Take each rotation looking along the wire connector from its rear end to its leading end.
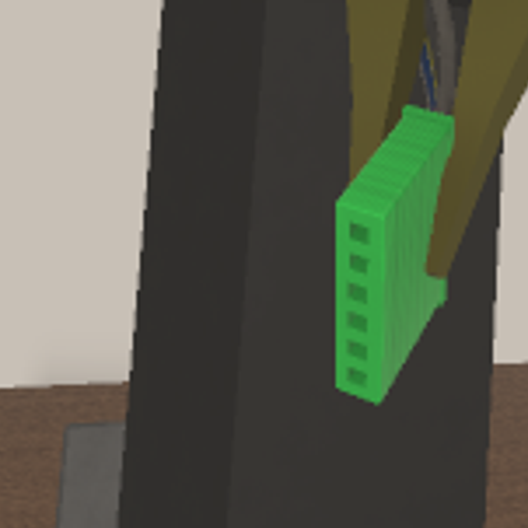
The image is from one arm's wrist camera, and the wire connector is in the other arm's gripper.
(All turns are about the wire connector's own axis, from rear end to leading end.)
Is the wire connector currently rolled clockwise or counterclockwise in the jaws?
Counterclockwise
